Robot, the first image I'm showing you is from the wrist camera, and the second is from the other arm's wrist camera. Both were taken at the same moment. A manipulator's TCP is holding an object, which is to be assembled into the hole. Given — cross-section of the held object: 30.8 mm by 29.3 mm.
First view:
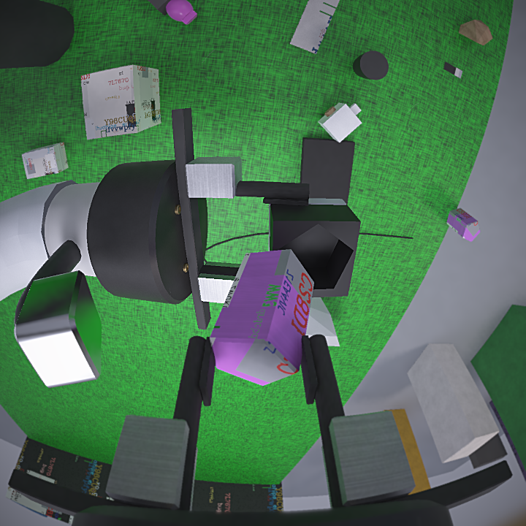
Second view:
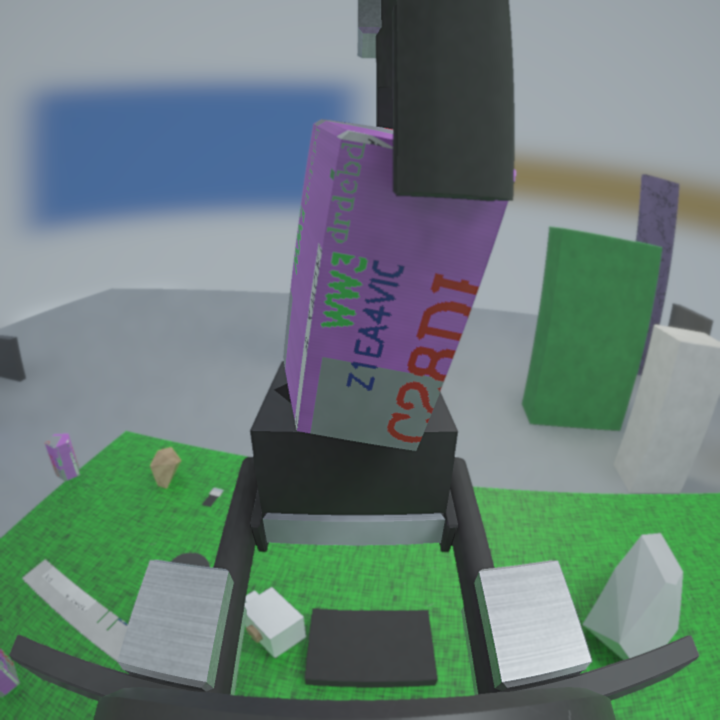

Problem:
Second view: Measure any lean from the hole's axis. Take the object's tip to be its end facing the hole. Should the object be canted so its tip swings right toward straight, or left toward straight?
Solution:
Right

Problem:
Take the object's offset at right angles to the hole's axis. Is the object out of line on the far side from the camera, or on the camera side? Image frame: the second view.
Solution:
On the camera side, 17.7 mm.

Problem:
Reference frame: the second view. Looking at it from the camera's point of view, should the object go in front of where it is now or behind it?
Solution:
behind

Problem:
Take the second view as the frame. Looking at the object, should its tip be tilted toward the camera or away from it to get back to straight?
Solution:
toward

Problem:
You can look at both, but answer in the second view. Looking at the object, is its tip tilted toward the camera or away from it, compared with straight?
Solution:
away

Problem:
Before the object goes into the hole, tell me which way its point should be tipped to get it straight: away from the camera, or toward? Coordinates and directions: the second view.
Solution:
Toward

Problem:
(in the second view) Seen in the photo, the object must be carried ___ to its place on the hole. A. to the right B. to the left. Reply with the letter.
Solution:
B

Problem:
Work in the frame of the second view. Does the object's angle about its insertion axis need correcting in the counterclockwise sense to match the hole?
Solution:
Yes.

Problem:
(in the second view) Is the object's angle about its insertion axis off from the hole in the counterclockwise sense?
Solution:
No.
